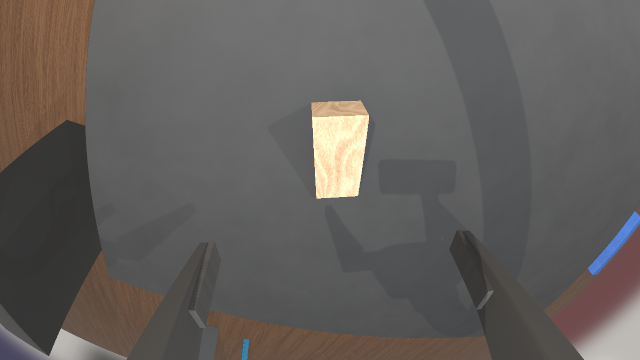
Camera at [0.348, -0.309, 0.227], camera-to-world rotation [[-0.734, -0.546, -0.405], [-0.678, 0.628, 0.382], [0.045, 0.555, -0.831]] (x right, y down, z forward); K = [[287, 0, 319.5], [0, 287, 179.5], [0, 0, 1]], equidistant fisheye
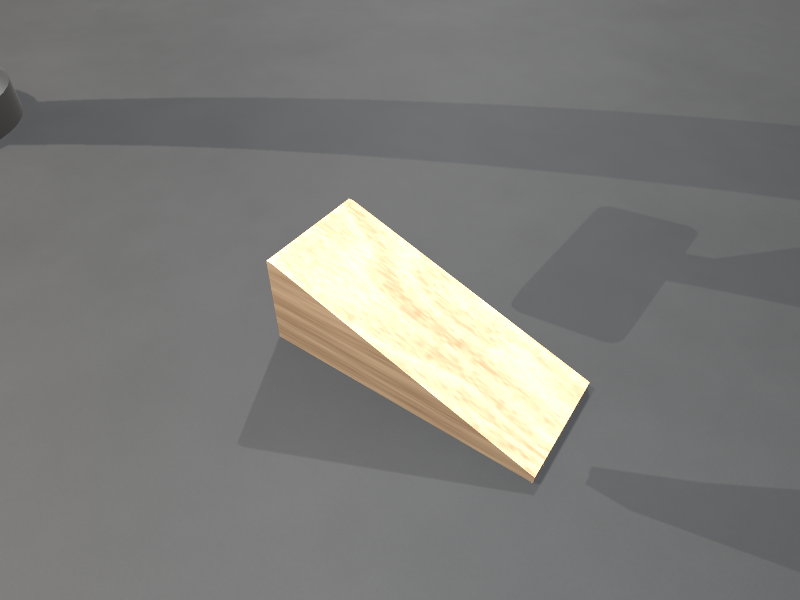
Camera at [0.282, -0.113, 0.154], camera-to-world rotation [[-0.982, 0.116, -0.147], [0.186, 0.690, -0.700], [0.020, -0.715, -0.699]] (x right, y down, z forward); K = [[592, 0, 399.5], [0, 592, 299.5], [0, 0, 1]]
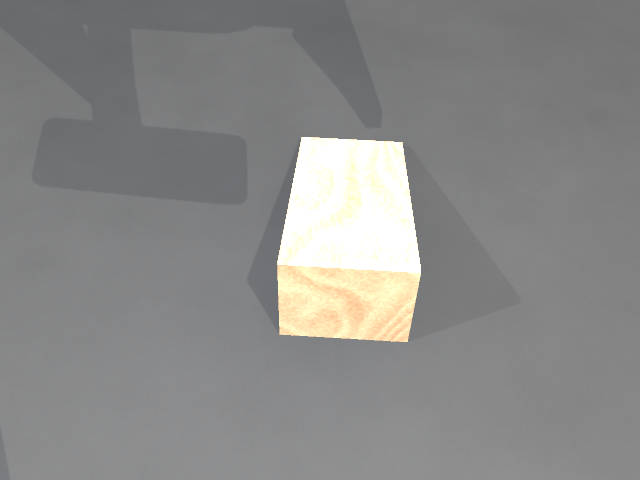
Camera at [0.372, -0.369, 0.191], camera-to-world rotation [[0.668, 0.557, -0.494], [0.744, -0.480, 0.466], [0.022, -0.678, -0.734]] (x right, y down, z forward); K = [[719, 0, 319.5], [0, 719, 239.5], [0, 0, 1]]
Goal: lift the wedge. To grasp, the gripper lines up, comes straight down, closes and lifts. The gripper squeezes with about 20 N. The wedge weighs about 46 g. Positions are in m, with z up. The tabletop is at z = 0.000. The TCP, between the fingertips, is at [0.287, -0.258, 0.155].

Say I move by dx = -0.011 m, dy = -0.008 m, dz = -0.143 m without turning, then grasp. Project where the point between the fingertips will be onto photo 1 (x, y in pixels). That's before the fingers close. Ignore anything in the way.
[337, 113]

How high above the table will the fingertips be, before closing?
0.012 m

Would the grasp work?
Yes

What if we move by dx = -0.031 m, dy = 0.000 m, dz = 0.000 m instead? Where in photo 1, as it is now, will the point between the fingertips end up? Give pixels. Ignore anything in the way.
[390, 278]

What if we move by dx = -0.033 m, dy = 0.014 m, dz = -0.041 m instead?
[356, 232]

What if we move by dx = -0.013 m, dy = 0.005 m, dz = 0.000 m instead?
[352, 268]

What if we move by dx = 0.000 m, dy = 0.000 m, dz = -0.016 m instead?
[336, 219]
